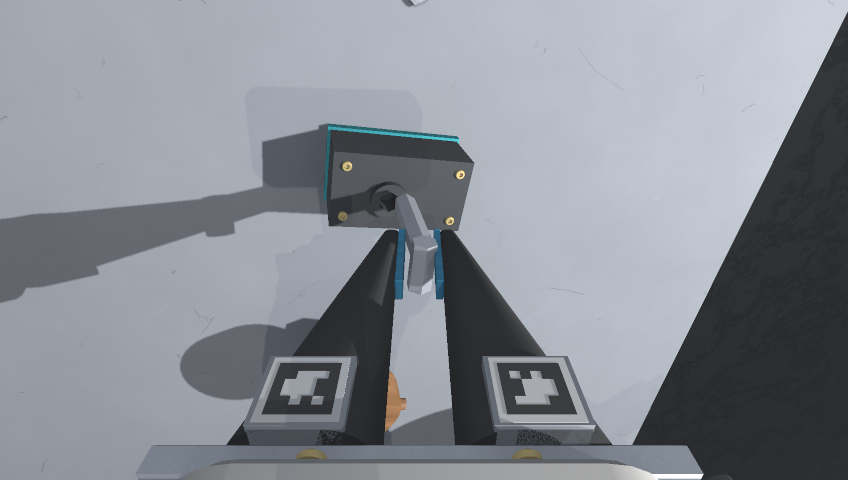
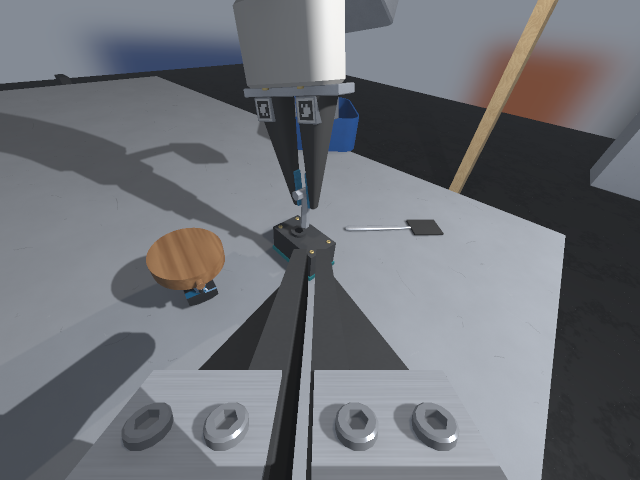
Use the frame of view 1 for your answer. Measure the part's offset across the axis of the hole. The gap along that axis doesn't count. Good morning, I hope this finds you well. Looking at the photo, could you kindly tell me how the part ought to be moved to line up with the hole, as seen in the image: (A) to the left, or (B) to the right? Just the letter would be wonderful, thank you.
A
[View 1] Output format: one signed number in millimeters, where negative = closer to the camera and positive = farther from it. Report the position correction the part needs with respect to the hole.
1.0
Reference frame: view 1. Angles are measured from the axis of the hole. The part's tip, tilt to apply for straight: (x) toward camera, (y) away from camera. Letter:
x
